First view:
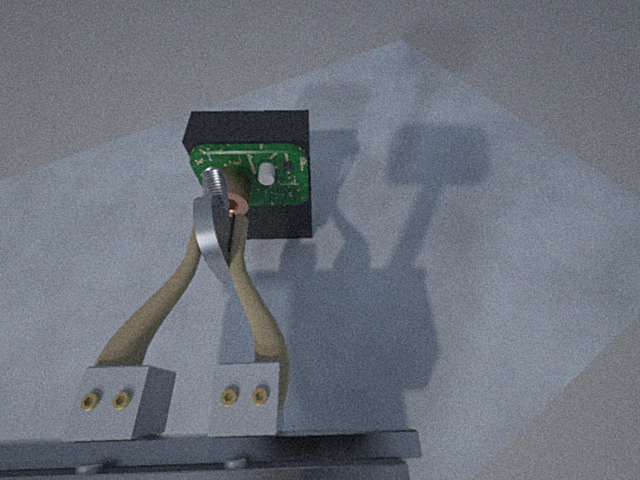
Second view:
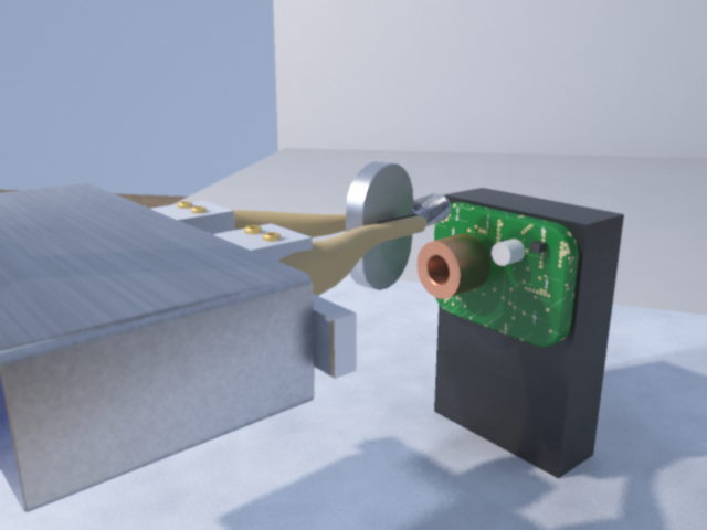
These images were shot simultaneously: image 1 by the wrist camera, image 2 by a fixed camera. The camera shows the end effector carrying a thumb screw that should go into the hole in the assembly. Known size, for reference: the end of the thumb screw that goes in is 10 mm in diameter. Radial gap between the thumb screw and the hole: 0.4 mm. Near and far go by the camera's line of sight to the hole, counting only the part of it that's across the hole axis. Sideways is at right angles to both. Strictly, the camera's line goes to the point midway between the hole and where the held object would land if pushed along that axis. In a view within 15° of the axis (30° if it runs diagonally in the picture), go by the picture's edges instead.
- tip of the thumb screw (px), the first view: (213, 175)
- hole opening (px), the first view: (227, 205)
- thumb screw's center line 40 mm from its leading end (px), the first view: (221, 252)
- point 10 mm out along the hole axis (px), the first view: (224, 221)
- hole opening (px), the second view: (437, 270)
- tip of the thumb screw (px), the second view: (438, 206)
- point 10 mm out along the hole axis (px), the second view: (417, 275)
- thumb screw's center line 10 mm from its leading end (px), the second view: (423, 212)
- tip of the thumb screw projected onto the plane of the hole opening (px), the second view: (441, 206)
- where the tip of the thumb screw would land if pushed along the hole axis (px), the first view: (214, 173)
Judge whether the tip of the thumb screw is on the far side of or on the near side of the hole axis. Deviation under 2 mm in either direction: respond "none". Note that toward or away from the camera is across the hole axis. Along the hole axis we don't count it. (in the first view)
near side
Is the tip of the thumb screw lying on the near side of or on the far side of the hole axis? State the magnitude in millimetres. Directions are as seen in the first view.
near side, 21.7 mm
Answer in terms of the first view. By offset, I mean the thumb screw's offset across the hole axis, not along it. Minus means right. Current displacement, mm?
8.5 mm
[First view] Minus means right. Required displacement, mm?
-8.5 mm
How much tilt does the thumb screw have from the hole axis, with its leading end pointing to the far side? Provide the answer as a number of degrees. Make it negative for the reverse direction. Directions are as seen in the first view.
5
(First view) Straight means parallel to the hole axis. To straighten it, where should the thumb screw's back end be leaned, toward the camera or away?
It should be leaned away from the camera.
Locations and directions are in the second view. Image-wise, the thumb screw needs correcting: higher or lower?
Lower
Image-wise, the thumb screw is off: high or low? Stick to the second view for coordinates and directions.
High
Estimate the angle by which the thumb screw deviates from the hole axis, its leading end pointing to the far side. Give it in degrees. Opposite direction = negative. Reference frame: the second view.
12
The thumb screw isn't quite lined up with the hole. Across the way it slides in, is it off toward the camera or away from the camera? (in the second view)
toward
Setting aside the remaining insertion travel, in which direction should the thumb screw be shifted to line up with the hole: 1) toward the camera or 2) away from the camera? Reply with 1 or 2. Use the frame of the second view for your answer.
2
